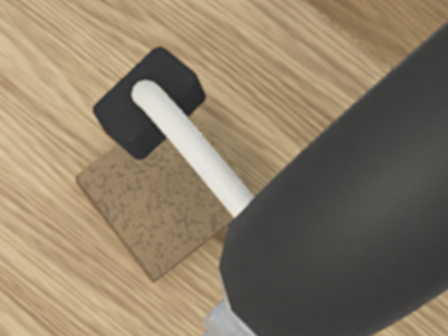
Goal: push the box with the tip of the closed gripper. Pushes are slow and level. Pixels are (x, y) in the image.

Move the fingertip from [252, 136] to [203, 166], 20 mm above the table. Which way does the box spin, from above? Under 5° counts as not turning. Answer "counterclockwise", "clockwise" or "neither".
neither

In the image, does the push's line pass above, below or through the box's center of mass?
Through it

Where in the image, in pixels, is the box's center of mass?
[166, 190]

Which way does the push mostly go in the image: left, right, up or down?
left
